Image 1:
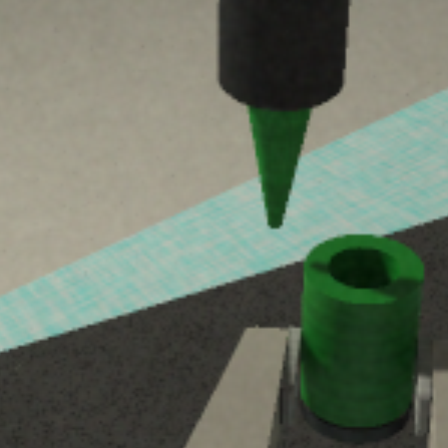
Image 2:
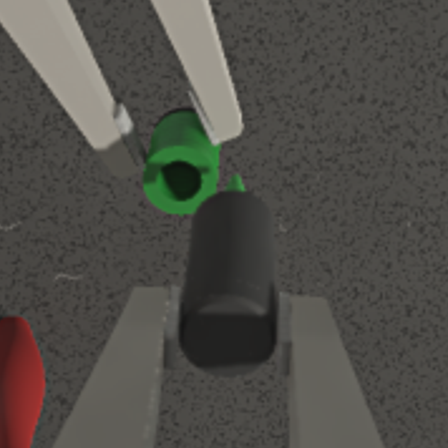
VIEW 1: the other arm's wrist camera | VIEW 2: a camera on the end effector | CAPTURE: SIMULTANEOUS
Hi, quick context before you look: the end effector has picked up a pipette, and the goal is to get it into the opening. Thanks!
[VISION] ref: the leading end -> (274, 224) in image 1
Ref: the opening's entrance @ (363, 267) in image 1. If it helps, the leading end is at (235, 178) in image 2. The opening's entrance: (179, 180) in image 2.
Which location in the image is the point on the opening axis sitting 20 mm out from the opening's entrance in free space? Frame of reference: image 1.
(370, 158)

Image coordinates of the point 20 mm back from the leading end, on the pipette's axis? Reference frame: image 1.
(279, 110)

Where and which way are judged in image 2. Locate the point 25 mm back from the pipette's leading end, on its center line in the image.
(233, 226)

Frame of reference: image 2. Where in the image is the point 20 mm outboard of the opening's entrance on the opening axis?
(174, 214)

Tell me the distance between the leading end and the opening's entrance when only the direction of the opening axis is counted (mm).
5.6

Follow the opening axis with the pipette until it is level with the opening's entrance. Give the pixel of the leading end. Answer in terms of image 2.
(235, 169)

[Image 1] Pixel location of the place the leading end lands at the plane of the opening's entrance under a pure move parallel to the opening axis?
(274, 254)

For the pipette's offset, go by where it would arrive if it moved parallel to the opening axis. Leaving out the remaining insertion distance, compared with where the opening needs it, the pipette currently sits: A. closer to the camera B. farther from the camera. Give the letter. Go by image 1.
B

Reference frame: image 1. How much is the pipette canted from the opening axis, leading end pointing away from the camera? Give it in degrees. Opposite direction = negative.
-1.8

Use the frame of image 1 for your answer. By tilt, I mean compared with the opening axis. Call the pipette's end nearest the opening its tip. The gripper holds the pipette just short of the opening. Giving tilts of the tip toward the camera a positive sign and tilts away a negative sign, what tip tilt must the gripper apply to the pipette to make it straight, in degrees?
-1.8°

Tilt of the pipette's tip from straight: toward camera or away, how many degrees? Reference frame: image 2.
Toward, 2.2°

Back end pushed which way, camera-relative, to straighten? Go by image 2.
Toward the camera.
